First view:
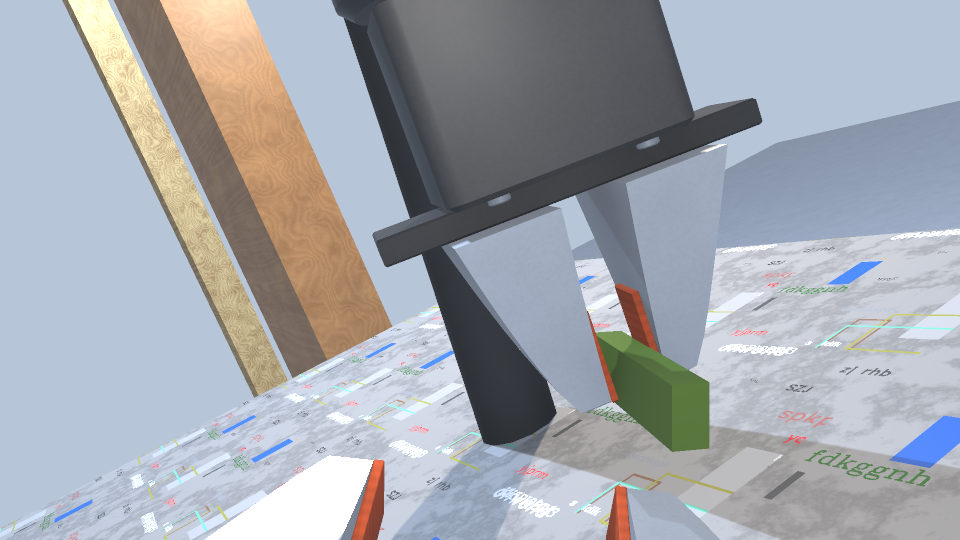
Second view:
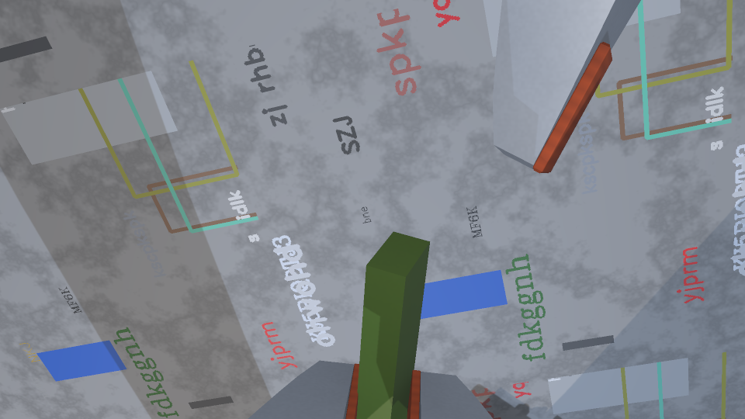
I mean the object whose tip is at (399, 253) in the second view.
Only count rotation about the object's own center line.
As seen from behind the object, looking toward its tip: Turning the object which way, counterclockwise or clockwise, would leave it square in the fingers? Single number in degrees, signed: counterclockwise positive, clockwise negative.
-18
